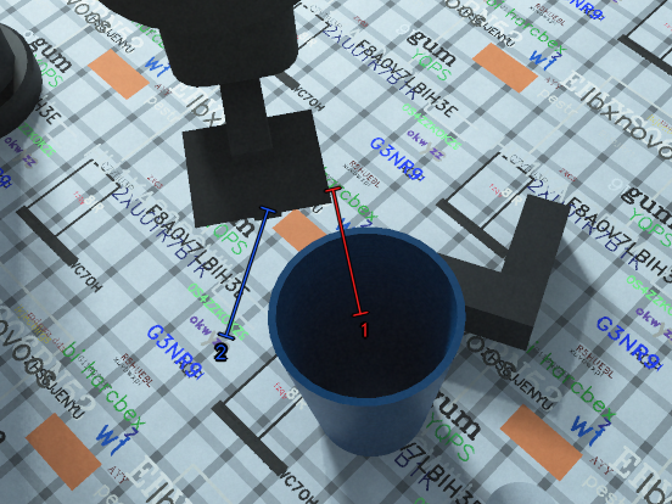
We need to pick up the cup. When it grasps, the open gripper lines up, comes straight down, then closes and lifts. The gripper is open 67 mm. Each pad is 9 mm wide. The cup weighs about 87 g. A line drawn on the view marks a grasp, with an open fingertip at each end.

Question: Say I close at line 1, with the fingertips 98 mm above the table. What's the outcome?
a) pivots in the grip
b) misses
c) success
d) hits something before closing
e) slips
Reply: c
